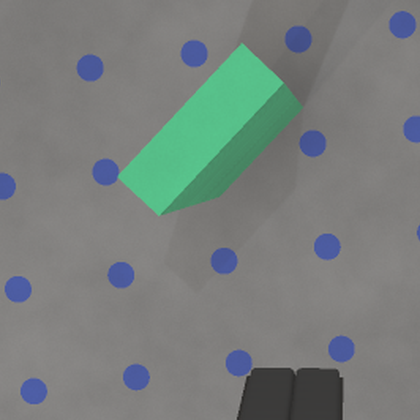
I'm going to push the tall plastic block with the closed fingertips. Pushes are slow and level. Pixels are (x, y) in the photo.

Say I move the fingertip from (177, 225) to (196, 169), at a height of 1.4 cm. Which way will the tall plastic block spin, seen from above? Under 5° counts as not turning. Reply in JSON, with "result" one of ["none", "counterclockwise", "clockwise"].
{"result": "clockwise"}
